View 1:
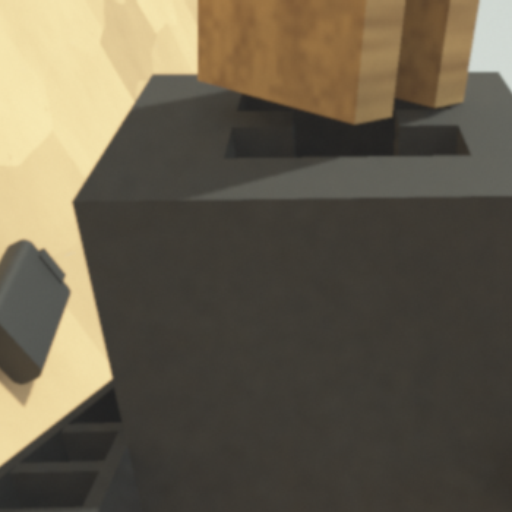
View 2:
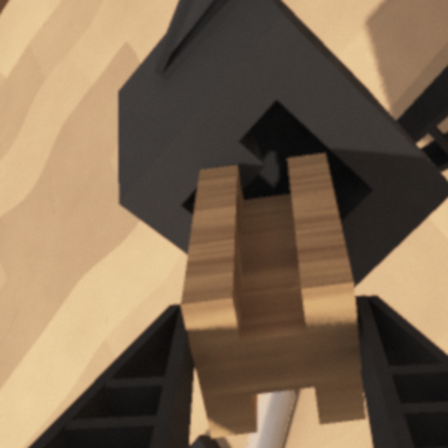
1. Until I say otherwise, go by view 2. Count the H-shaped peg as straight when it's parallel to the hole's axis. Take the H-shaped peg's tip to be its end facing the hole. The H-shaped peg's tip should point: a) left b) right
a
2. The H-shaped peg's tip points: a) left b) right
b
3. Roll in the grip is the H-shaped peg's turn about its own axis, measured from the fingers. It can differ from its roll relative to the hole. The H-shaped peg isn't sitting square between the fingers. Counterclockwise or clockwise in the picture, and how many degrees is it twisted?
Counterclockwise, 5°
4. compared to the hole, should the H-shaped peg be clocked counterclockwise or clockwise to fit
counterclockwise
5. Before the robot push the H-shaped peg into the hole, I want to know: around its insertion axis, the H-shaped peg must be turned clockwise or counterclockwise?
Counterclockwise
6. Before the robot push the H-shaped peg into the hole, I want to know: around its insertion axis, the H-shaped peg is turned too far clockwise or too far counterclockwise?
Too far clockwise
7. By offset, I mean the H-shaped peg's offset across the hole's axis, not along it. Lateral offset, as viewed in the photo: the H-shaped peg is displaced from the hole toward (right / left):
Left
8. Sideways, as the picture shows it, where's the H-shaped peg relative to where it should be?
Too far left
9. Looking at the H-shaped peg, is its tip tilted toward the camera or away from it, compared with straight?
away
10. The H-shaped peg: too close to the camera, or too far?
Too far
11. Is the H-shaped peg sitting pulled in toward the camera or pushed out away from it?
Pushed out away from the camera, 2.4 mm.
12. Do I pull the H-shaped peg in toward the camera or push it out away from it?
Pull it in toward the camera, 2.4 mm.
